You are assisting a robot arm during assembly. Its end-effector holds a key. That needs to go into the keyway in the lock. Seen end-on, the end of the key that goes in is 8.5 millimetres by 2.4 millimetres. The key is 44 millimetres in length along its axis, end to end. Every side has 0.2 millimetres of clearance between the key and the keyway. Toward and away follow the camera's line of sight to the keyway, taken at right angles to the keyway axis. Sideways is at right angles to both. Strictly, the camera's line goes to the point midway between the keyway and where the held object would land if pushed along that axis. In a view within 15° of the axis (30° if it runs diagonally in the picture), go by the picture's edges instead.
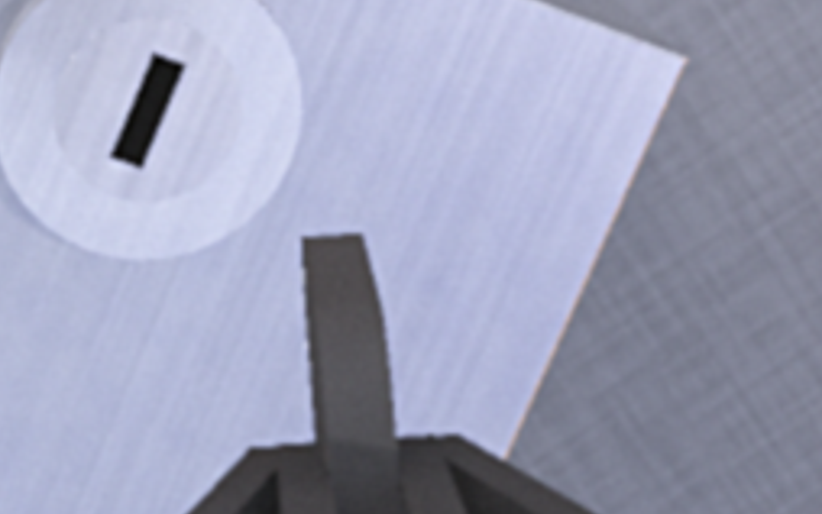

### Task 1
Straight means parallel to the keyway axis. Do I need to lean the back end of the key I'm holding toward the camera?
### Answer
No.

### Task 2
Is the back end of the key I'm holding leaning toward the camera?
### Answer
Yes.

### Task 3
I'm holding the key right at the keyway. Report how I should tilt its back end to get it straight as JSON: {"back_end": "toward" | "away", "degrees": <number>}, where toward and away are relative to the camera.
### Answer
{"back_end": "away", "degrees": 5.4}

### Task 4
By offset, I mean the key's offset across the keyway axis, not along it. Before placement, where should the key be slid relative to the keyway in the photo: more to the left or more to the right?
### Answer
It should be slid more to the left.

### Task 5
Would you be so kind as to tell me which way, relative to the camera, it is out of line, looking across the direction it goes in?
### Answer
Away from the camera

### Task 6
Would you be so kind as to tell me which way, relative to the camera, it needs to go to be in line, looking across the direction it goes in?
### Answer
Toward the camera

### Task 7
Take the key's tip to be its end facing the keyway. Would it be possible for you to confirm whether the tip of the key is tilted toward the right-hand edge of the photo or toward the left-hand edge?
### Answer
It is tilted toward the right-hand edge.

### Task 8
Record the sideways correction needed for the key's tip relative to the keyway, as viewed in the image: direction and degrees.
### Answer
Left, 5.0°

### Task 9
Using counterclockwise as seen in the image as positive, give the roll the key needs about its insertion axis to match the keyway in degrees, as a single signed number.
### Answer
-26.7

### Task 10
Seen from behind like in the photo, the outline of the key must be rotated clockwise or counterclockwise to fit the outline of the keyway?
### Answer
clockwise
